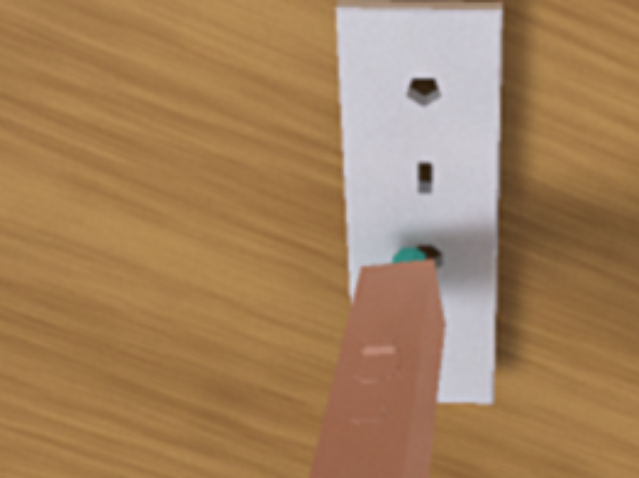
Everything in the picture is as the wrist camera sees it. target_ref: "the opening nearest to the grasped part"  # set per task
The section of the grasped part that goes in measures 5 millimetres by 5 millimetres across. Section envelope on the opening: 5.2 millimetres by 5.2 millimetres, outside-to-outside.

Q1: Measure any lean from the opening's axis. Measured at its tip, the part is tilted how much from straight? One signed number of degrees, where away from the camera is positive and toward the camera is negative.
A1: +4°

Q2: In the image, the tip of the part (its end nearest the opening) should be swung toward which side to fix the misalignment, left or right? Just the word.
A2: left

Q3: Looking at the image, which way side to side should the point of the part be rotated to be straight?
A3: Left

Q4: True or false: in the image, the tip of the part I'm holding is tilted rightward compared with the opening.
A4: True

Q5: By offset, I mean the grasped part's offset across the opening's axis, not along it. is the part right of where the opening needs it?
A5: no
